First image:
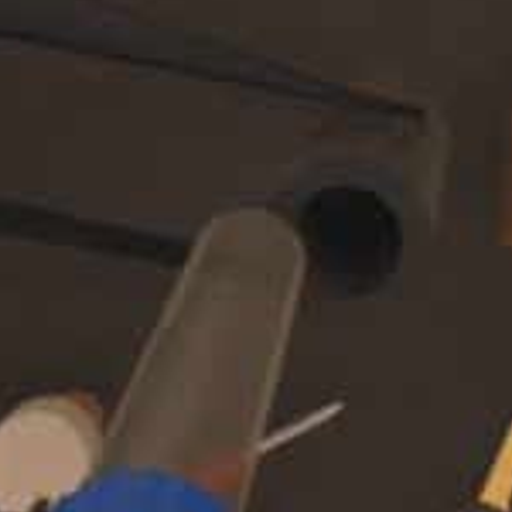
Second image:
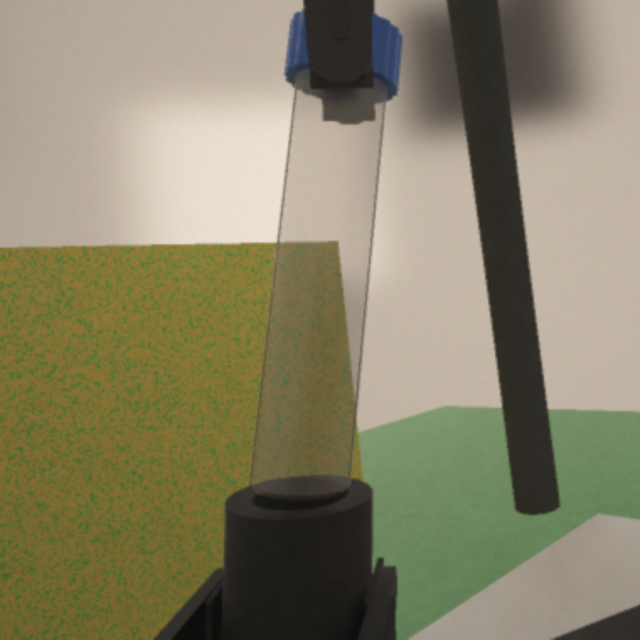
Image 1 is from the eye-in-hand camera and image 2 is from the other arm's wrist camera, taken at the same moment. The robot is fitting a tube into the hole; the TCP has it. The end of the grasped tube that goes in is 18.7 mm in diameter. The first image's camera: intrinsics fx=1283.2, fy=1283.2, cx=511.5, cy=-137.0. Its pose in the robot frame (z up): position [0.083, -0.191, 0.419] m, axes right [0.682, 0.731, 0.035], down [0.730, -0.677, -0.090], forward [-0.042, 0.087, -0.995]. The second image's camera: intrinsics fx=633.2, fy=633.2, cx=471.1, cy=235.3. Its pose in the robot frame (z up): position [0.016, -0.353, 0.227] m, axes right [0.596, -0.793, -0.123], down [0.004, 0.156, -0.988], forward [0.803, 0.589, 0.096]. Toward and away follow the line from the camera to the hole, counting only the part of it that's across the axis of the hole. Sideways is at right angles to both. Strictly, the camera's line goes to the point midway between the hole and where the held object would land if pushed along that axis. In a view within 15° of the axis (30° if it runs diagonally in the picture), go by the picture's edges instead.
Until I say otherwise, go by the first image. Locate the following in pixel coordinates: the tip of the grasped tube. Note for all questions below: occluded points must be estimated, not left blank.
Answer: (249, 258)
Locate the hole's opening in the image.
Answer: (345, 242)
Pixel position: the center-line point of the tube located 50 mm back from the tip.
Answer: (192, 418)
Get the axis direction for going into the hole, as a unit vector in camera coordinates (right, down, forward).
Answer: [-0.02, -0.02, 1.00]
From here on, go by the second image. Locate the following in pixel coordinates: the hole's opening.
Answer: (301, 494)
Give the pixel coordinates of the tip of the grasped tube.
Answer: (299, 487)
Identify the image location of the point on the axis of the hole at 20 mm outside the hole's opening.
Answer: (302, 398)
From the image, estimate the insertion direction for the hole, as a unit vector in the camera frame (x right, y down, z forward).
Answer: [0.01, 1.00, -0.10]
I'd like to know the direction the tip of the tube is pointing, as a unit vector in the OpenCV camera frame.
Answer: [-0.07, 0.99, -0.15]
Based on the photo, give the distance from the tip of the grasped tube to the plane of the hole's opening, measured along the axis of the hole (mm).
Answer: 5.8 mm
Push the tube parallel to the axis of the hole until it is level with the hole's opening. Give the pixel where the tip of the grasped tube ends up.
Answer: (299, 519)
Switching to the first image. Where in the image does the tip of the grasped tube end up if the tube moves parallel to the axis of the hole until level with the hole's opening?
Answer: (256, 247)
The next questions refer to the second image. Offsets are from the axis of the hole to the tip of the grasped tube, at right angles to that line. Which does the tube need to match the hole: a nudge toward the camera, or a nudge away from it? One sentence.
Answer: It needs a nudge away from the camera.
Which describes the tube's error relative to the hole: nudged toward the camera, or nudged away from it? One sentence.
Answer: It's nudged toward the camera.
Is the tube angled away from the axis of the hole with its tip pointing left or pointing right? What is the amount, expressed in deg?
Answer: Left, 5°
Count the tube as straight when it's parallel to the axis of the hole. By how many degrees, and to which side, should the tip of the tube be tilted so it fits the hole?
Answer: 5° to the right
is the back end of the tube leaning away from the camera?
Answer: yes
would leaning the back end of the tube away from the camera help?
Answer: no
